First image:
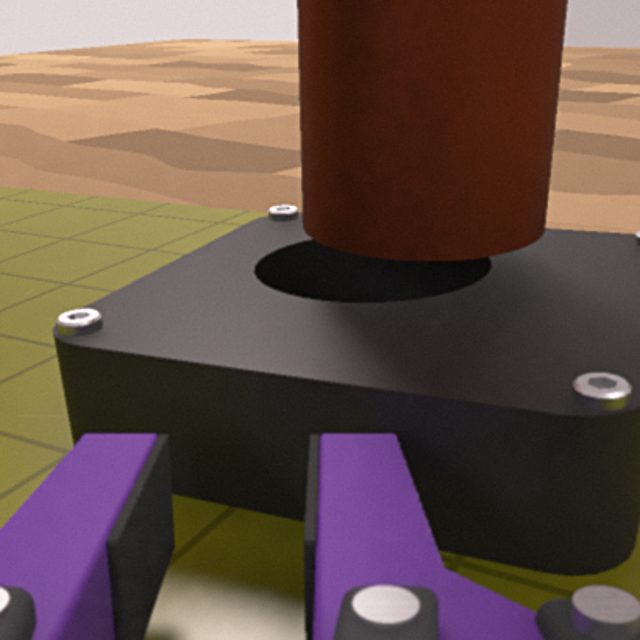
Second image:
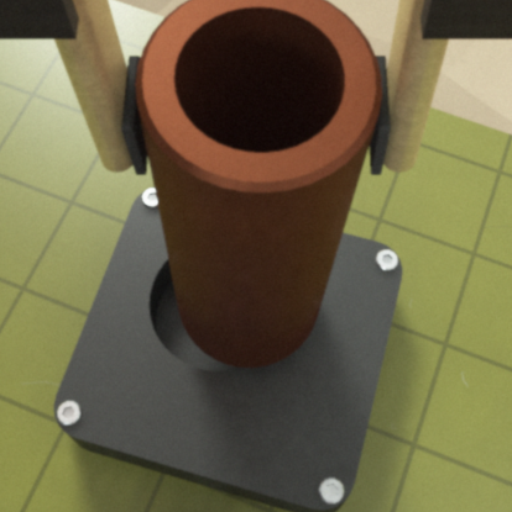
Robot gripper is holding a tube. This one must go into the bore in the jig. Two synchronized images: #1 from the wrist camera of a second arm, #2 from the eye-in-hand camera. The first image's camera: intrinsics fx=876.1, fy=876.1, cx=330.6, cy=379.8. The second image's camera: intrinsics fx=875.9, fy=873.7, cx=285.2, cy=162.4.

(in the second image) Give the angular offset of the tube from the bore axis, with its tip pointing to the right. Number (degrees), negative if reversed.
-1.6
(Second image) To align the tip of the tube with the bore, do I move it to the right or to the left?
Left
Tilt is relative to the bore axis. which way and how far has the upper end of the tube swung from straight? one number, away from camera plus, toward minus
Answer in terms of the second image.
-1.6°
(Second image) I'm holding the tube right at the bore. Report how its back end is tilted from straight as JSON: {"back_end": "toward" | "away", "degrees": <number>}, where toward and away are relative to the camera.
{"back_end": "toward", "degrees": 1.6}
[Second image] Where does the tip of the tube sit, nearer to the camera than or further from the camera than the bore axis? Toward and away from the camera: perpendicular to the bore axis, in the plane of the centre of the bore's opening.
Nearer
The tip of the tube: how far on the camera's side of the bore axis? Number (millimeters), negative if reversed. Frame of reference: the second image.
2.4
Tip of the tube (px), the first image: [422, 223]
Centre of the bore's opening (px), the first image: [372, 263]
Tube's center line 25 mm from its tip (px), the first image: [428, 63]
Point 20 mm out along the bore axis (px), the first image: [369, 144]
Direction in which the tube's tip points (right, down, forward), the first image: [0.01, 0.90, 0.44]
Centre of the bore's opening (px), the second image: [219, 300]
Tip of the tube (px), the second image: [249, 297]
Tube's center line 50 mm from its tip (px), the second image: [252, 231]
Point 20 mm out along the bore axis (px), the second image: [216, 276]
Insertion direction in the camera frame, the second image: [-0.02, 0.46, 0.89]
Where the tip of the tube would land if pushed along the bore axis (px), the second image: [249, 305]
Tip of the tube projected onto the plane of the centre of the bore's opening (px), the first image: [422, 266]
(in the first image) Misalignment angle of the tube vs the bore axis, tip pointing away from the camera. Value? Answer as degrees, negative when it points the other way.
1.5
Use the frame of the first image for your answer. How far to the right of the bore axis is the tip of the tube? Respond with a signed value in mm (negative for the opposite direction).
8.5
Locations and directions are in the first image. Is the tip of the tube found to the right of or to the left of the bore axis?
Right
